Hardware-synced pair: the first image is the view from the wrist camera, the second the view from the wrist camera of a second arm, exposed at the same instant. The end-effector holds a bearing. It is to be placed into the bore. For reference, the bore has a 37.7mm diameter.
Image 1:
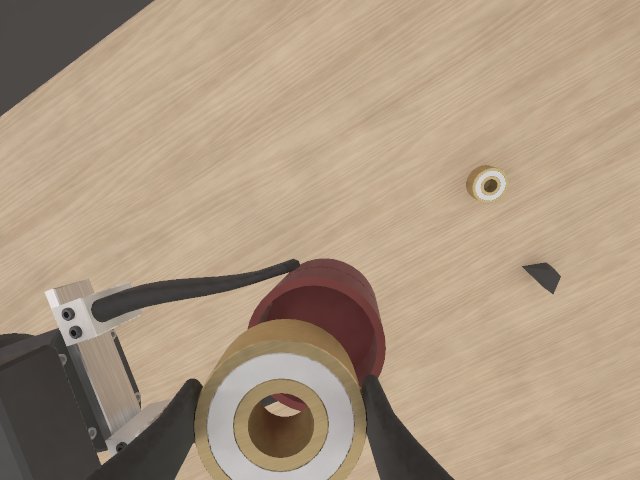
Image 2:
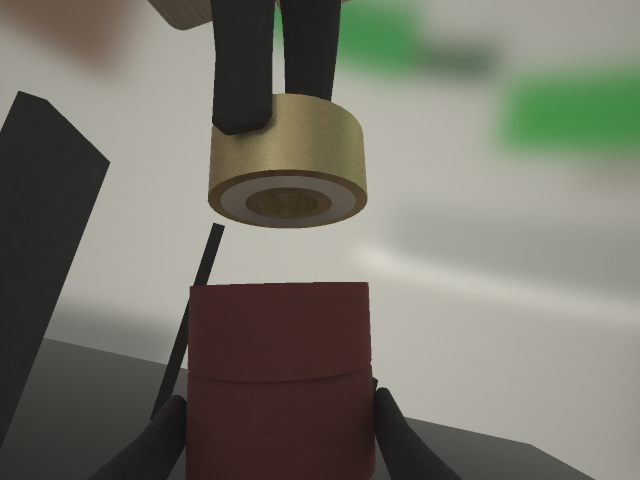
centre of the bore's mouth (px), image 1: (314, 346)
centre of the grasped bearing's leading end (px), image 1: (285, 389)
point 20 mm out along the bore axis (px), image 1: (306, 376)
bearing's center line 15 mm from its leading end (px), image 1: (281, 420)
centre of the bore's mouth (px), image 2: (281, 284)
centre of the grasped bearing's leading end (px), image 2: (289, 204)
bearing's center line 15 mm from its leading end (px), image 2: (288, 148)
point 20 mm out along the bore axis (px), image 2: (280, 205)
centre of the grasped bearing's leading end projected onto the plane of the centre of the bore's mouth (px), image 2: (290, 284)
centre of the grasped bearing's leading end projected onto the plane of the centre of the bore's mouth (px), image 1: (296, 360)
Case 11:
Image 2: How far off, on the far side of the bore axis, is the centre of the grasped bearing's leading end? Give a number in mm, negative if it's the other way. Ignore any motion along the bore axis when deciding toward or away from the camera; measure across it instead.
-6.9
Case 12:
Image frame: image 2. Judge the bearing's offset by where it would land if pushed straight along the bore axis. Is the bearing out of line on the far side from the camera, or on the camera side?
On the camera side, 6.9 mm.
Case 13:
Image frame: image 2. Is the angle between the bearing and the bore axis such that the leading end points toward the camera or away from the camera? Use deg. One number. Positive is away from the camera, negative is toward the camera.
-8
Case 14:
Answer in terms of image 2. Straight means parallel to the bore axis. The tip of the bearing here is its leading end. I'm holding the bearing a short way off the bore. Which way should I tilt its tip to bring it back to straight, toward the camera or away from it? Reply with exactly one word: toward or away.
away
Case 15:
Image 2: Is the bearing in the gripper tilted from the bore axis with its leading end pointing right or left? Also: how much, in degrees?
0 degrees
